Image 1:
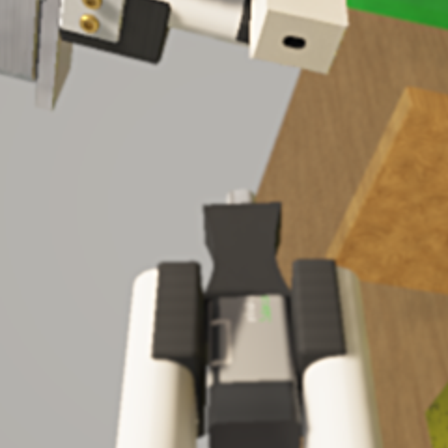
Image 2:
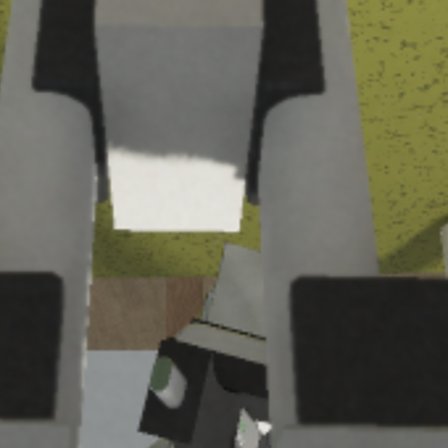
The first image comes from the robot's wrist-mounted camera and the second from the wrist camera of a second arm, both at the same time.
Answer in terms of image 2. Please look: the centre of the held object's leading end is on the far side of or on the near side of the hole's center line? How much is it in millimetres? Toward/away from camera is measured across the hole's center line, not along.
12.2 mm to the near side
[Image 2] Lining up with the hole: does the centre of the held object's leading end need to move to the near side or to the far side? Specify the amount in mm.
12.2 mm to the far side
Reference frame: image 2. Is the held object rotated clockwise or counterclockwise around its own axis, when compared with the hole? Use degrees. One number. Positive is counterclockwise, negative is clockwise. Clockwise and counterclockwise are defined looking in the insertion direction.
15
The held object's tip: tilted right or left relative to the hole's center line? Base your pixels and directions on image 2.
Left
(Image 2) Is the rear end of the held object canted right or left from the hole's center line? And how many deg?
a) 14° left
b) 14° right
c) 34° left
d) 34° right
b
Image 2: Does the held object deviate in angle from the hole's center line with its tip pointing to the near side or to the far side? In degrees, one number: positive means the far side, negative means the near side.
1
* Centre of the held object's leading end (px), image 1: [241, 196]
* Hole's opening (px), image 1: [294, 42]
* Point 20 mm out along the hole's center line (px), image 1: [296, 92]
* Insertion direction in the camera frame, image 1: [0.02, -0.74, 0.68]
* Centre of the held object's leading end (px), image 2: [160, 374]
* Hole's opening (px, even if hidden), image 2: [175, 162]
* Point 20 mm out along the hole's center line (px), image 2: [175, 220]
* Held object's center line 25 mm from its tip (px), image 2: [195, 413]
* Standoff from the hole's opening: 55.3 mm
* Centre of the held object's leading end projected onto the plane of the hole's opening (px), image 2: [157, 250]
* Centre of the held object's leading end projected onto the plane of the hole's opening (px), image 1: [246, 39]
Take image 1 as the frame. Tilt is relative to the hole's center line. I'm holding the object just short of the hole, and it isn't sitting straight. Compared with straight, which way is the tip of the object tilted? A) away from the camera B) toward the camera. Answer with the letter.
A
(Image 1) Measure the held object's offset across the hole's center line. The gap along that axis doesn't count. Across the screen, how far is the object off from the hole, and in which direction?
12.4 mm to the left
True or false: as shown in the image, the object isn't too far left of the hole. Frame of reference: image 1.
False
